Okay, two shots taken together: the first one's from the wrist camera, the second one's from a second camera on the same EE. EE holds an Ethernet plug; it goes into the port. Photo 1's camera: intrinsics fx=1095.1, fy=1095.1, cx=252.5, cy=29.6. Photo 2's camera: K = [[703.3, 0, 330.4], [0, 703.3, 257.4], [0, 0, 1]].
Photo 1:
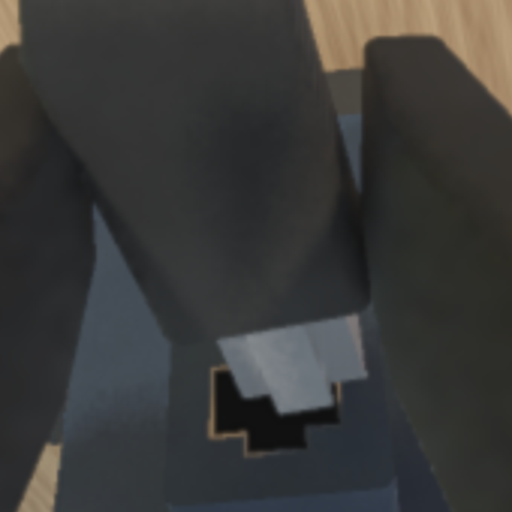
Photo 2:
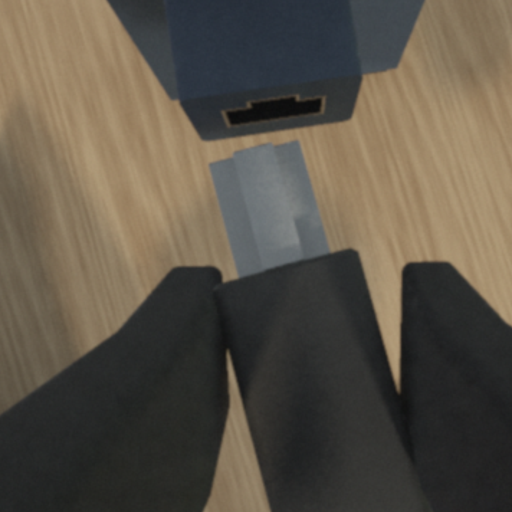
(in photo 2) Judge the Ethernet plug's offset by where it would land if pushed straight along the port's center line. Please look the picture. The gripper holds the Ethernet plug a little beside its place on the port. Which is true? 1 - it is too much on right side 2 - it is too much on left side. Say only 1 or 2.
2
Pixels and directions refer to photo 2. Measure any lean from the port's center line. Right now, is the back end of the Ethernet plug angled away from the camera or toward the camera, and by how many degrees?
Toward the camera, 2 degrees
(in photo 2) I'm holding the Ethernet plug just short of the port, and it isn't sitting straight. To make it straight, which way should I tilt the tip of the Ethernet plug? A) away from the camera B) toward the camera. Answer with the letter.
B
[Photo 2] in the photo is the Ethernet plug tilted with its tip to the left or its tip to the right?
left
